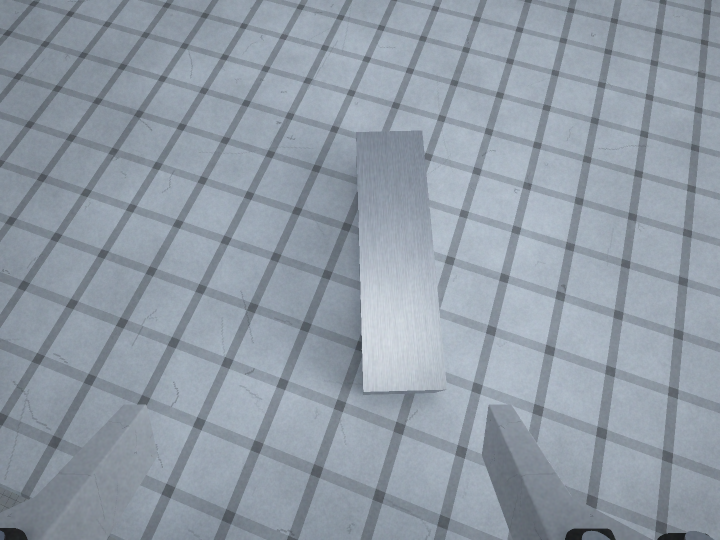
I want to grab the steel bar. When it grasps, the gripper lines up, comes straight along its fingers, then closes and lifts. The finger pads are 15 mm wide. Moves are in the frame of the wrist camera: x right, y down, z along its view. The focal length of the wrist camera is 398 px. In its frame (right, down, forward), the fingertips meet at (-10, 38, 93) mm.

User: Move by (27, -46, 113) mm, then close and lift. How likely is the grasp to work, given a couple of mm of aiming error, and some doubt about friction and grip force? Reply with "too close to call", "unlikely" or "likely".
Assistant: likely

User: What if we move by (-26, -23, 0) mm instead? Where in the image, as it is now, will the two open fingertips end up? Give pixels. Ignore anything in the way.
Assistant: (41, 335) and (373, 335)

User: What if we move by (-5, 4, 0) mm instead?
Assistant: (130, 449) and (462, 449)

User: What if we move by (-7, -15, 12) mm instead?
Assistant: (149, 355) and (443, 354)

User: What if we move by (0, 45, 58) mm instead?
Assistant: (232, 487) and (436, 487)

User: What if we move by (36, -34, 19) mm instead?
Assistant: (315, 283) and (592, 283)

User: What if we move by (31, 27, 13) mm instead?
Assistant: (295, 512) and (587, 512)

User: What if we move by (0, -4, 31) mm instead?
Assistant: (204, 377) and (453, 377)
